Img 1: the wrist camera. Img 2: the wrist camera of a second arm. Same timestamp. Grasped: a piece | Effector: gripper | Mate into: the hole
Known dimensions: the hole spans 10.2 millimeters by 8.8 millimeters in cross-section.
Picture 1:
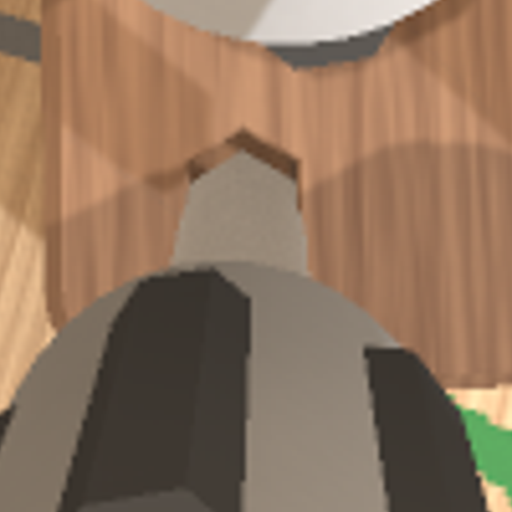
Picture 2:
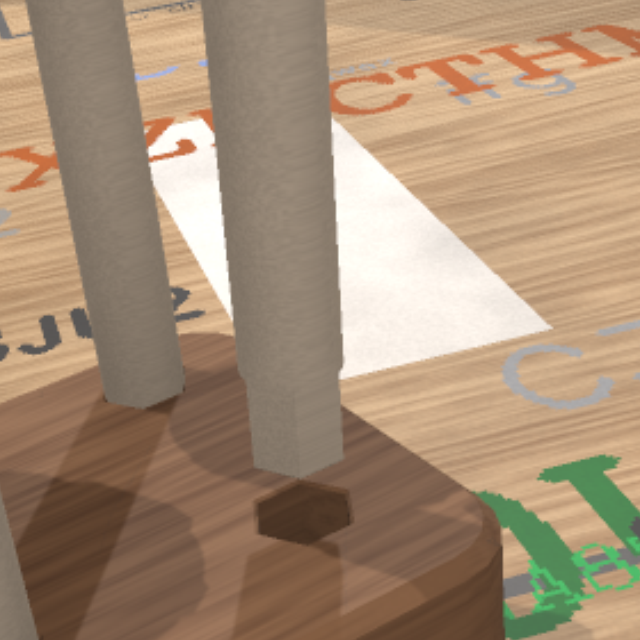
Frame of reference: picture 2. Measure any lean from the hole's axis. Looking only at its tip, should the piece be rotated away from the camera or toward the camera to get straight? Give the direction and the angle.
Toward the camera, 2°
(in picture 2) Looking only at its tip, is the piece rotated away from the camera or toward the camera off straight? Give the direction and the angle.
Away from the camera, 2°
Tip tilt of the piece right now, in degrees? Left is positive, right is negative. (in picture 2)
+2°
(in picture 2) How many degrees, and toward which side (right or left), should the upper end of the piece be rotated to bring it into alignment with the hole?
2° to the left
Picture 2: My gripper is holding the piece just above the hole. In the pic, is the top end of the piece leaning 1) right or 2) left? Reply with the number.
1
